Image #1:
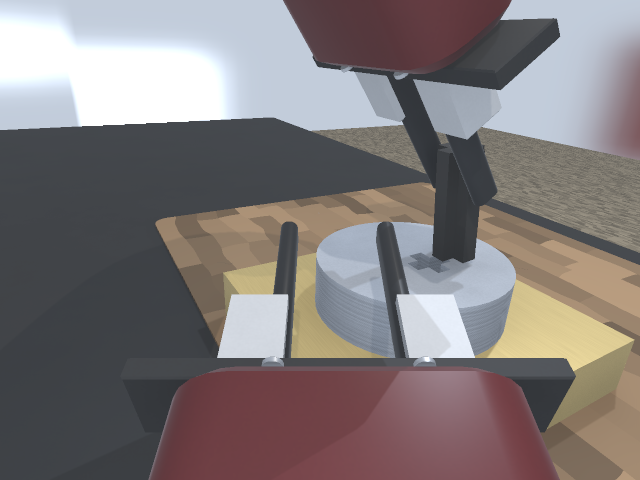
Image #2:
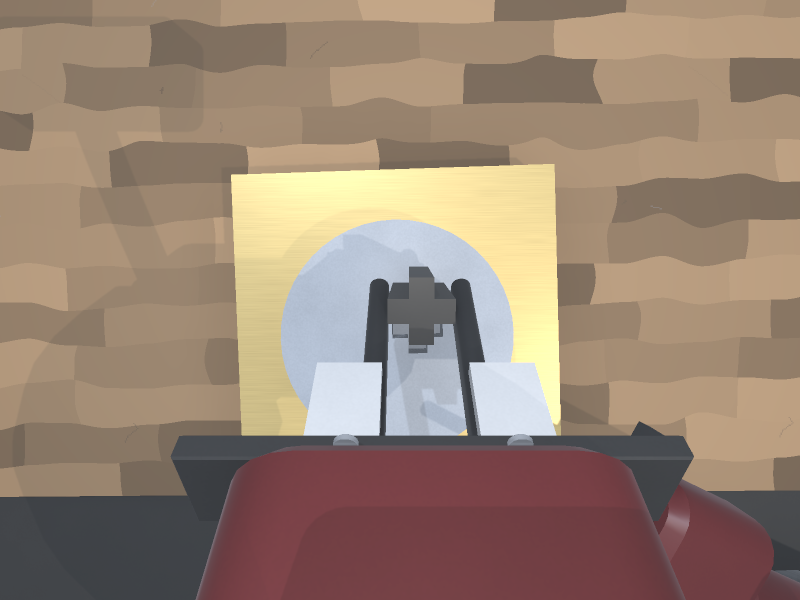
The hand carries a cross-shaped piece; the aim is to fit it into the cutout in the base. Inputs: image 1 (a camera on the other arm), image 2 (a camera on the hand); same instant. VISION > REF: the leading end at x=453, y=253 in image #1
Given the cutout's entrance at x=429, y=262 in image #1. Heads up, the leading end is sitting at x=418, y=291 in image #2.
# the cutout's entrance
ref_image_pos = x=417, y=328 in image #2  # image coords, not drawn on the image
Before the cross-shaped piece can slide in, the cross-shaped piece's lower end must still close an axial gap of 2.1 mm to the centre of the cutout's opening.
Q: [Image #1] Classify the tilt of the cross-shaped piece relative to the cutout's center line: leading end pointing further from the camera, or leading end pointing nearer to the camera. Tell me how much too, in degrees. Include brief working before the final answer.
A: If it were straight, the cross-shaped piece would be seen about 66° from end-on
It's seen about 63° from end-on
Its back end leans 66 - 63 = 3° nearer to the camera, so its leading end points further from the camera
So: Further, 3°

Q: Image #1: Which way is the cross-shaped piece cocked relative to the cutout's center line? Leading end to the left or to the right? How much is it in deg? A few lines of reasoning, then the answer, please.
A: Leading end at x=453, y=253
30 mm back along its center line: x=457, y=193
If it were straight, that would be at x=463, y=192
The difference has a component of 5.5 px to the left
At about 2.35 px/mm, that's 5.5 / 2.35 = 2.3 mm
Its back end leans asin(2.3 / 30) = 4° that way, so its leading end points to the right
So: Right, 4°

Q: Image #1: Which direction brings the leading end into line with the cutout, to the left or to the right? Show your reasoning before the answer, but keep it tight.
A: Leading end at x=453, y=253, cutout at x=429, y=262
Gap along the axis ≈ 2.1 mm
Pushed straight in, it lands at x=452, y=257
Its miss has a component of 22.5 px to the right
Scale that way ≈ 2.22 px/mm
Offset = 22.5 / 2.22 = 10.1 mm
So: Left

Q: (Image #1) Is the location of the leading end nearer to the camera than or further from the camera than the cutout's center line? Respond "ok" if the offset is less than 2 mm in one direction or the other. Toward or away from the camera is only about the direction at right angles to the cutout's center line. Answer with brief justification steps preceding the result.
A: Leading end at x=453, y=253, cutout at x=429, y=262
Gap along the axis ≈ 2.1 mm
Pushed straight in, it lands at x=452, y=257
Its miss has a component of 8.8 px further from the camera
Scale that way ≈ 0.89 px/mm
Offset = 8.8 / 0.89 = 9.9 mm
So: Further

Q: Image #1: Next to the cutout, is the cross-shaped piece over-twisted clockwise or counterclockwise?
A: clockwise

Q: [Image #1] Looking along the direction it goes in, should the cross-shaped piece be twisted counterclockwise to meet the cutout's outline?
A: Yes.

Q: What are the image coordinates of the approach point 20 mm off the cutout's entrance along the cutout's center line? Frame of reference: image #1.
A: x=435, y=221

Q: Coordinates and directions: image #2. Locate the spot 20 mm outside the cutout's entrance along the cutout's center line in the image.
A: x=419, y=332

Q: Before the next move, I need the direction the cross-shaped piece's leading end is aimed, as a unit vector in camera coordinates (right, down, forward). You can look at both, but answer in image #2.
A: [0.02, -0.13, 0.99]

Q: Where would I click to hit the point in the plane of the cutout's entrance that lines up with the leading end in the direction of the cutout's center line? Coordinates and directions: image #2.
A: x=418, y=291
